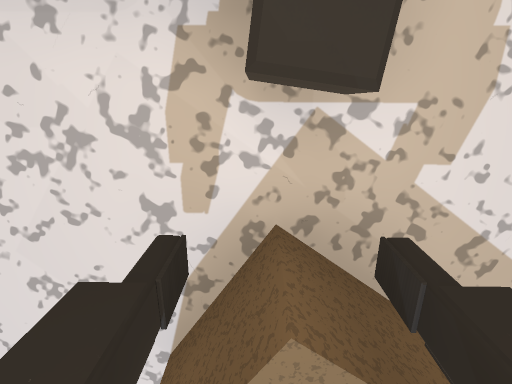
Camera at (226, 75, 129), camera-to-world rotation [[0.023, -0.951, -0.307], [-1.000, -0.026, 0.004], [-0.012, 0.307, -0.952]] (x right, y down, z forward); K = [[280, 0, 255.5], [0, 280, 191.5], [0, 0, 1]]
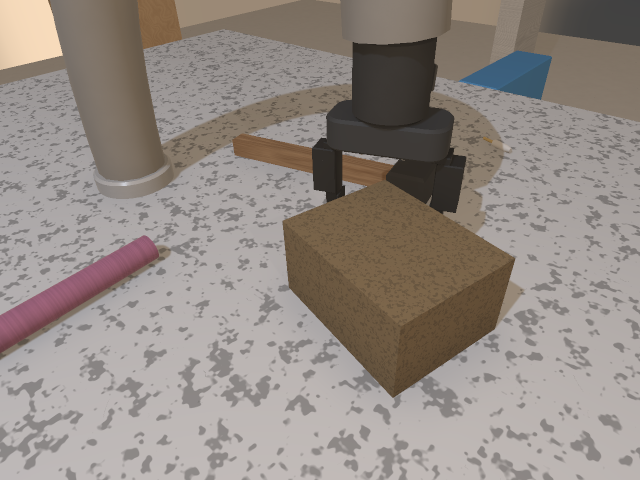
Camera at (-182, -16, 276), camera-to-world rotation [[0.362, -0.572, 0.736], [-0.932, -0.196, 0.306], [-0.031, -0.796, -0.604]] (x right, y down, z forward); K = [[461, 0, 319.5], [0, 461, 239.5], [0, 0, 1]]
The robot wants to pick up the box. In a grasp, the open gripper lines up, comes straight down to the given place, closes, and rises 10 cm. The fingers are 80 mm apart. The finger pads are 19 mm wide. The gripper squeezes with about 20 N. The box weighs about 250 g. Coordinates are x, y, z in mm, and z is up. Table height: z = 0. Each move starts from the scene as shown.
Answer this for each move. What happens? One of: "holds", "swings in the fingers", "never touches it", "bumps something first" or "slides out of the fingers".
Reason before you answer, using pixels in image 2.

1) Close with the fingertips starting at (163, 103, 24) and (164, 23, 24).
Open fingertips: (341, 218) and (425, 233)
Their height above the table: 24 mm
Way in: clear.
The fingers overlap it by 47 mm from their tips.
They meet a corner or a slope.
That's too steep for friction to hold.
Answer: slides out of the fingers

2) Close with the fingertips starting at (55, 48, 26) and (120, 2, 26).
Open fingertips: (363, 307) and (441, 266)
Their height above the table: 26 mm
Way in: a finger hits the box at (441, 216).
Answer: bumps something first
